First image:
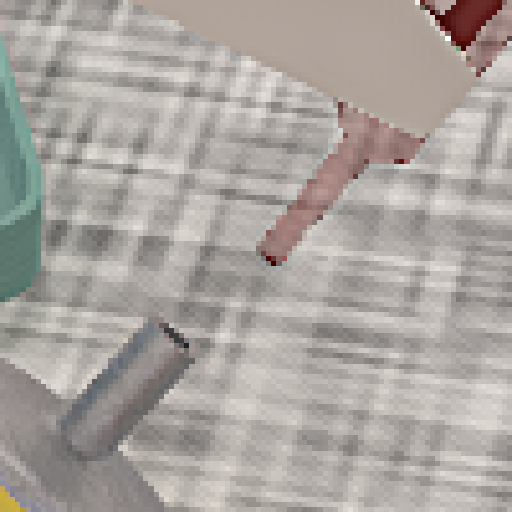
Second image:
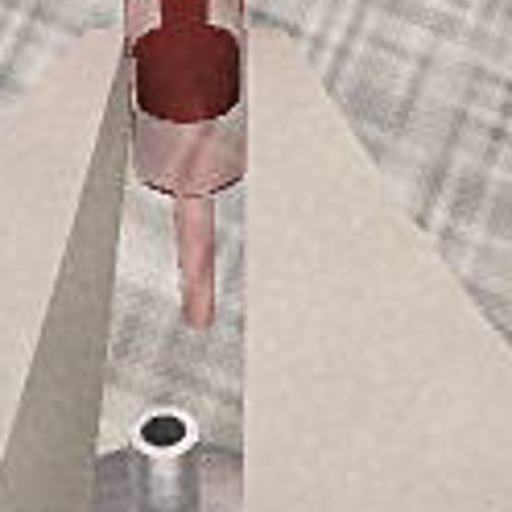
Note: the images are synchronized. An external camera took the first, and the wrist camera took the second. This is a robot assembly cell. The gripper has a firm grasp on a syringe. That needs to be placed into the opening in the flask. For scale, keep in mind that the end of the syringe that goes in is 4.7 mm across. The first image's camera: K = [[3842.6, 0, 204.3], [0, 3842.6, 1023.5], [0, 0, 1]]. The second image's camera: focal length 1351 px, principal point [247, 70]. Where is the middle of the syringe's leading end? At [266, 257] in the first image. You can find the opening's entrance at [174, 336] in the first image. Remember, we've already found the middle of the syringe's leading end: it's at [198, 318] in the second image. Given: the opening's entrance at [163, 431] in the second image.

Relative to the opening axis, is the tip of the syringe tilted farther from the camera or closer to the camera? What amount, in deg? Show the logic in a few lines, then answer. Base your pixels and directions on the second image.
If it were straight, the syringe would be seen about 51° from end-on
It's seen about 50° from end-on
Its tail end leans 51 - 50 = 1° closer to the camera, so its tip points farther from the camera
Final answer: 1° farther
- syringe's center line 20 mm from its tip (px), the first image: [361, 144]
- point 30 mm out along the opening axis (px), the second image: [156, 233]
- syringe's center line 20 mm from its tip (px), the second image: [192, 180]
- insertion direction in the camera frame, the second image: [0.00, 0.88, 0.47]
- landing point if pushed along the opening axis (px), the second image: [201, 430]
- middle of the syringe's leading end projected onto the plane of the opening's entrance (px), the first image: [181, 352]
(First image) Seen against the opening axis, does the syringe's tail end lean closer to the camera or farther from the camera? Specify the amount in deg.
0°
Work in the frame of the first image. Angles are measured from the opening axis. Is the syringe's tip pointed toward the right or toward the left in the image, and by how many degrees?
Toward the right, 2°
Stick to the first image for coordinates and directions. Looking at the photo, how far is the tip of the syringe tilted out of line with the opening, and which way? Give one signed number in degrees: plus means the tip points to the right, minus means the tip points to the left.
2°
